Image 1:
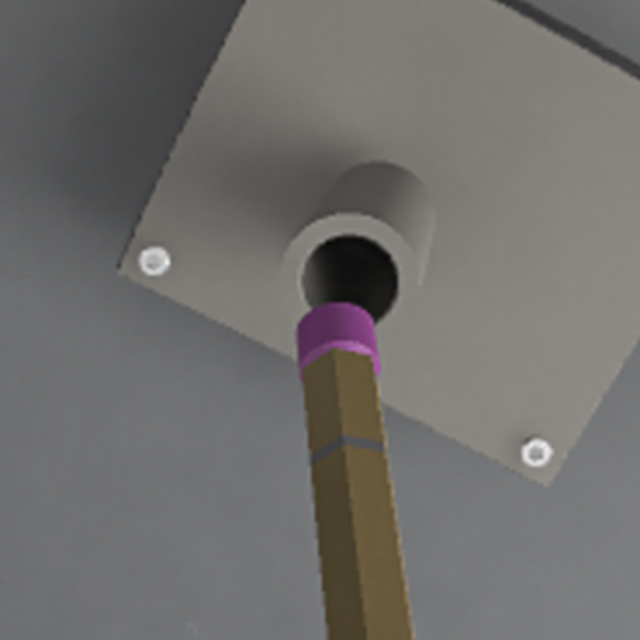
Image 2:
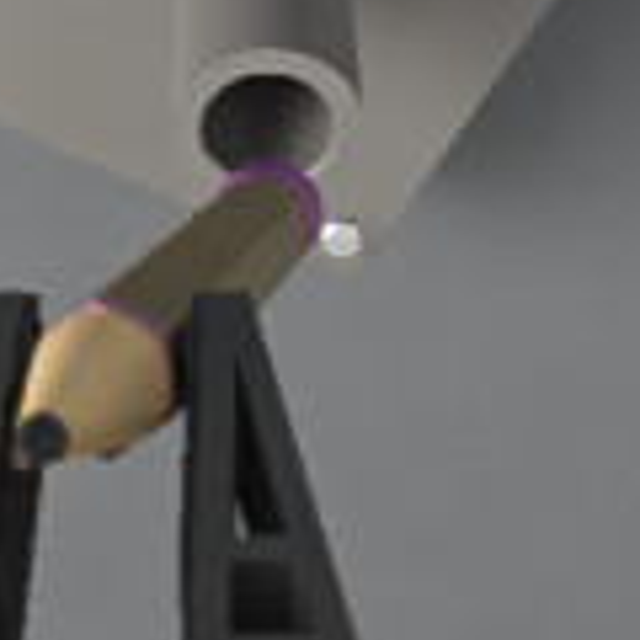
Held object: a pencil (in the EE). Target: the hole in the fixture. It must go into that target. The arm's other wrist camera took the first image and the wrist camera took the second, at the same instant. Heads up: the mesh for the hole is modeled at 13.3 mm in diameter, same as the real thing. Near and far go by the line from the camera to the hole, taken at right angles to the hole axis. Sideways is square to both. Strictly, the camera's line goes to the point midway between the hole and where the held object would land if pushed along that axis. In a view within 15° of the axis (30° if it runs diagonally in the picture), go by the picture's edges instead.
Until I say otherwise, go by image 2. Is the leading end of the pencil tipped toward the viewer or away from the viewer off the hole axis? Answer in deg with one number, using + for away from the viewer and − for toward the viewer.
28
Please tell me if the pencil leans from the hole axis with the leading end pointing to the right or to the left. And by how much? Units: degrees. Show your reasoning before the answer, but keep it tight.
Leading end at (272,211)
50 mm back along its center line: (168,314)
If it were straight, that would be at (284,602)
The difference has a component of 103.9 px to the left
At about 13.85 px/mm, that's 103.9 / 13.85 = 7.5 mm
Its back end leans asin(7.5 / 50) = 9° that way, so its leading end points to the right
So: 9° right
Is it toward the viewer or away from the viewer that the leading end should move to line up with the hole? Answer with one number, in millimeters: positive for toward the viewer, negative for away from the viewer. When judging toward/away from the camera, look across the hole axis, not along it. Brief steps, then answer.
Image 2: leading end at (272,211), hole at (268,131)
Image 1: leading end at (334,326), hole at (349,282)
Let g be the gap along the axis, d the offset away from image 2's camera, and s the offset to the right in image 2
s ≈ 0.2 mm
In image 2 it looks 7.5 mm out along the axis: 0.55 g + 0.83 d = 7.5
In image 1 it looks 5.8 mm out along the axis: 0.26 g - 0.86 d + 0.43 s = 5.8
Solving: g = 16.2 mm, d = -1.7 mm
So: -1.7
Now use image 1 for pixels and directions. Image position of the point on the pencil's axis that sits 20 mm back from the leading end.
(348,443)
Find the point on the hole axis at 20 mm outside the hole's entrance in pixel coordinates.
(331,321)
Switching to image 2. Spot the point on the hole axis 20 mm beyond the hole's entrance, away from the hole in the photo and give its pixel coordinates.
(271,251)
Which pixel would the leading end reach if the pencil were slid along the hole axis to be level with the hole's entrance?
(269,117)
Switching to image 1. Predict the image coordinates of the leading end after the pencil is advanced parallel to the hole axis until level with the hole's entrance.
(348,295)
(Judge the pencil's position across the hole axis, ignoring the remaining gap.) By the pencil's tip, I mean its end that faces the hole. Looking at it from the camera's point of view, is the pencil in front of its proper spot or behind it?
behind
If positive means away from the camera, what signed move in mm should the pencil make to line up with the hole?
-1.6 mm
